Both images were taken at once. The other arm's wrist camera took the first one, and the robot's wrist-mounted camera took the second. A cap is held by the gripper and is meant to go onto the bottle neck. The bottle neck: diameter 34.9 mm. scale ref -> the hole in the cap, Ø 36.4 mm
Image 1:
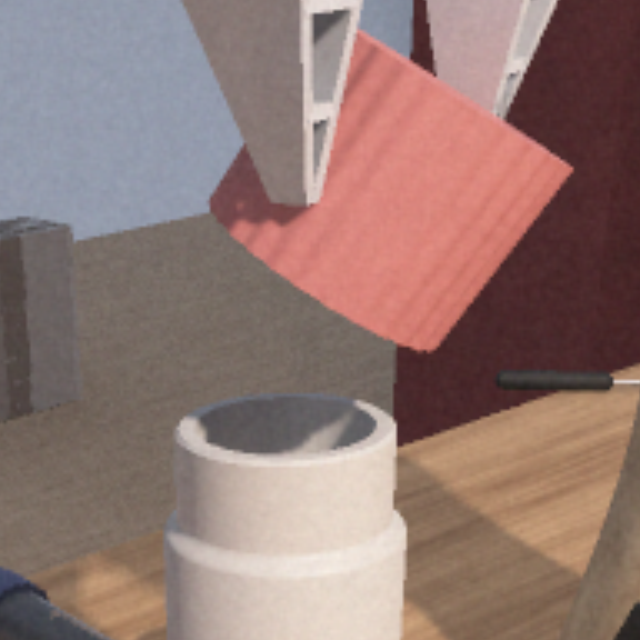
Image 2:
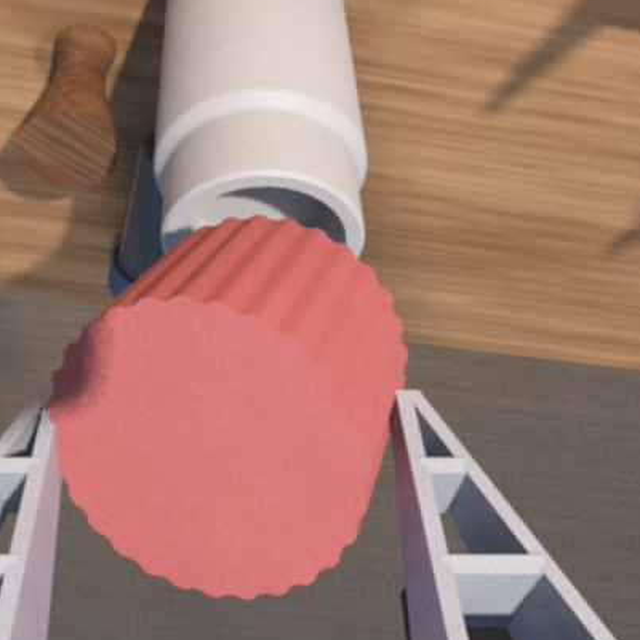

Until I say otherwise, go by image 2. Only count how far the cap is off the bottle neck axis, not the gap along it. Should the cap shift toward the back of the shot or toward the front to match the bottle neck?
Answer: Toward the back
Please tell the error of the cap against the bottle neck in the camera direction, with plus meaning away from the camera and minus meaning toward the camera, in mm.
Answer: -6.5 mm
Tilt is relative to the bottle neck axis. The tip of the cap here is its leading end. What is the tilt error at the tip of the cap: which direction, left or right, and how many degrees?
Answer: Right, 17°
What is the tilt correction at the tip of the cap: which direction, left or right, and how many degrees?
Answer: Left, 17°
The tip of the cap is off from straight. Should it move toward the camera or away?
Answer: toward
